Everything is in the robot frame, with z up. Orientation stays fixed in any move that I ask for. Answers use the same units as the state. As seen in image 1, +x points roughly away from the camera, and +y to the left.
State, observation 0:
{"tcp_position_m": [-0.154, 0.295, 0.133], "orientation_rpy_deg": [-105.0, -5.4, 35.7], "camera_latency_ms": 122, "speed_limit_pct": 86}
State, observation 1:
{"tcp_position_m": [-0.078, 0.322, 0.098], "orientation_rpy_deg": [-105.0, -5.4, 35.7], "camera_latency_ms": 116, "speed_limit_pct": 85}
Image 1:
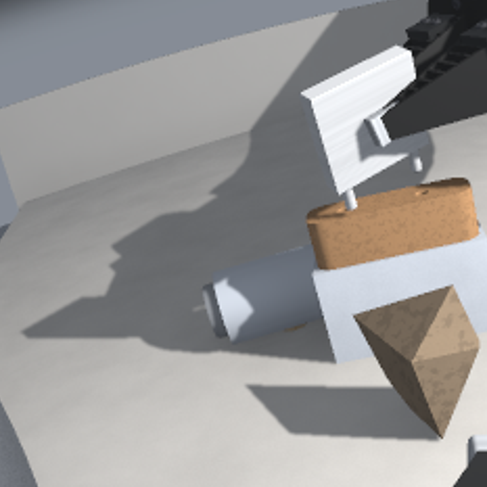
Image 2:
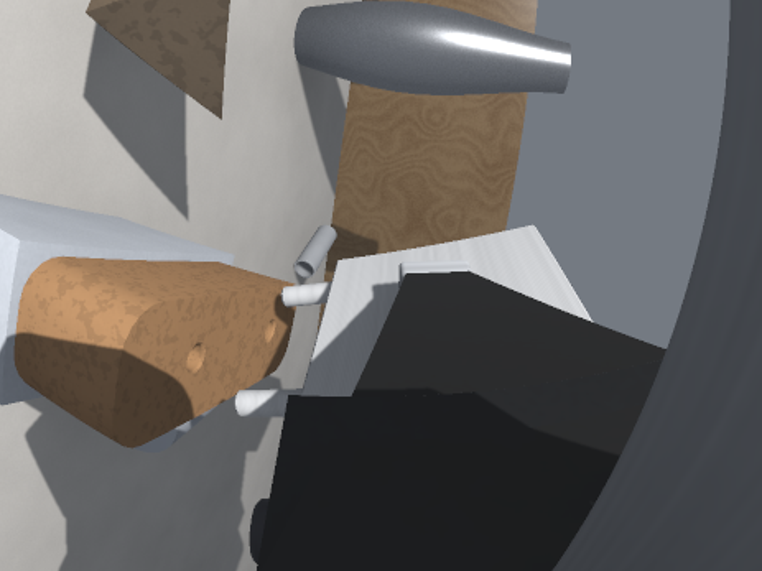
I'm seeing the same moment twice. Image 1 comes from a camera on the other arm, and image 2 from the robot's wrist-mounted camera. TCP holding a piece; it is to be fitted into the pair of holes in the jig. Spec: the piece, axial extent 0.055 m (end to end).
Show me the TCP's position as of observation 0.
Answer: [-0.154, 0.295, 0.133]
